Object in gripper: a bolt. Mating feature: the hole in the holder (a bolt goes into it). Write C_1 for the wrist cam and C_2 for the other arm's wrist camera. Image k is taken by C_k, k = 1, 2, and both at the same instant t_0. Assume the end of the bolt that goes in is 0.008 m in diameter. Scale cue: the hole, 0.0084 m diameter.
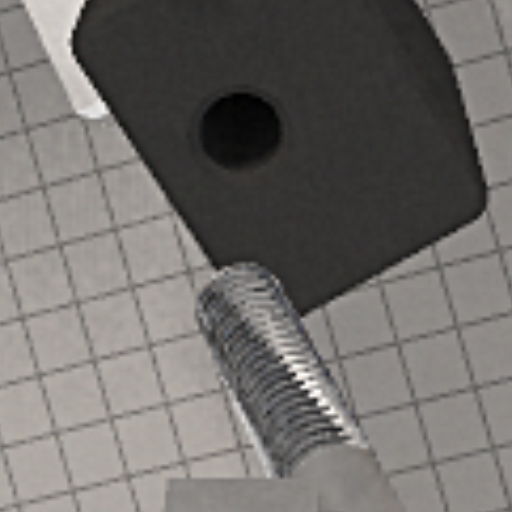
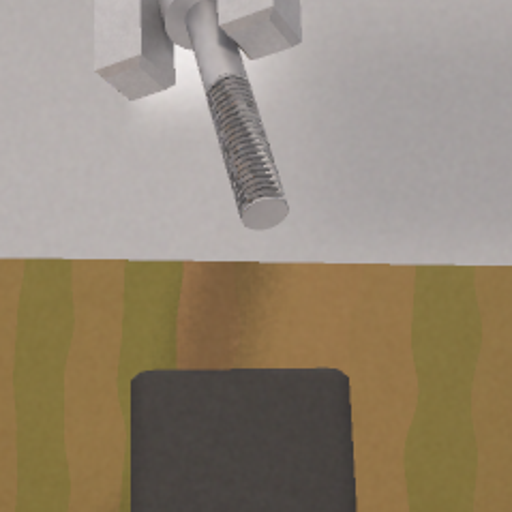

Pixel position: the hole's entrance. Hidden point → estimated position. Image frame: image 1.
(240, 136)
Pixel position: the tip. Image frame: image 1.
(237, 302)
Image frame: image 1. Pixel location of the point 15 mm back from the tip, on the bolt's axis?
(286, 397)
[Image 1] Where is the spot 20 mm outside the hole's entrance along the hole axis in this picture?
(234, 206)
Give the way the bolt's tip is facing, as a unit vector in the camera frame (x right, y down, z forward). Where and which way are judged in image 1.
[-0.27, -0.39, 0.88]
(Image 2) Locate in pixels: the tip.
(265, 215)
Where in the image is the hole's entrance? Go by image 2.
(261, 400)
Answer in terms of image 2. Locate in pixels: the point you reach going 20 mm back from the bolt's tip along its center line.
(237, 123)
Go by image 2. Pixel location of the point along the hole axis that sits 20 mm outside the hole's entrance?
(257, 271)
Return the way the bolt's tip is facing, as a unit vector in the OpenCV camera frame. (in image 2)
[0.18, 0.85, -0.49]
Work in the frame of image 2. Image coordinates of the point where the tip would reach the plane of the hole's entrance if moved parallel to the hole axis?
(272, 406)
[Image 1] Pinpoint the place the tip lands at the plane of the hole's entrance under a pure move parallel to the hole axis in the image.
(245, 180)
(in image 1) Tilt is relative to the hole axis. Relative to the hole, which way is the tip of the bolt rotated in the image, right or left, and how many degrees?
Left, 17 degrees
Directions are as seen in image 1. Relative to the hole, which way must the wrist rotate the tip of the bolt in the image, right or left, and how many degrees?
Right, 17 degrees
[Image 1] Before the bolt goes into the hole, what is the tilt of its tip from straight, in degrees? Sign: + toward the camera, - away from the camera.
+6°
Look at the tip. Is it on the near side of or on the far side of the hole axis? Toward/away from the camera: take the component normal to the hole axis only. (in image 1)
far side
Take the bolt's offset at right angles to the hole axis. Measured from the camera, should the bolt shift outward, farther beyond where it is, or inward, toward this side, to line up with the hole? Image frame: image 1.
Inward
